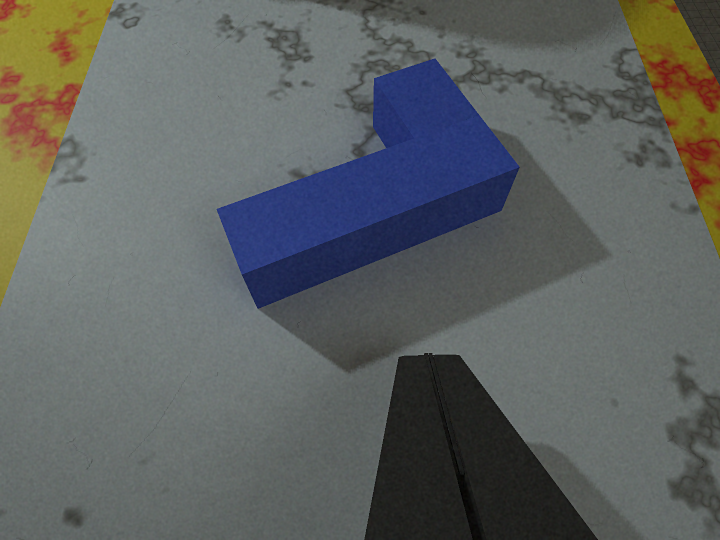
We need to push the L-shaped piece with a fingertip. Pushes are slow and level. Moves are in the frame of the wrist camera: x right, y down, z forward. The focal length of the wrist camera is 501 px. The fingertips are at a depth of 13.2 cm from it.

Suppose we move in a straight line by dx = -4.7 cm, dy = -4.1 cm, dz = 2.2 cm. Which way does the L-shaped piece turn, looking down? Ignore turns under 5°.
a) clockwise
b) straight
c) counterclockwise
a

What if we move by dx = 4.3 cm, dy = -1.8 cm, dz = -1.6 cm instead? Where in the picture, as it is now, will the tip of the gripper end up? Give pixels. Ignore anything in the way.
(622, 297)

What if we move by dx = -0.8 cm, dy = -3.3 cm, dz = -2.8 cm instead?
(408, 231)

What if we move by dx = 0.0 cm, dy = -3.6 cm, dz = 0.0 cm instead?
(427, 229)

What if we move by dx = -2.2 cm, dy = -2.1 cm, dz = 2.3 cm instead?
(345, 281)
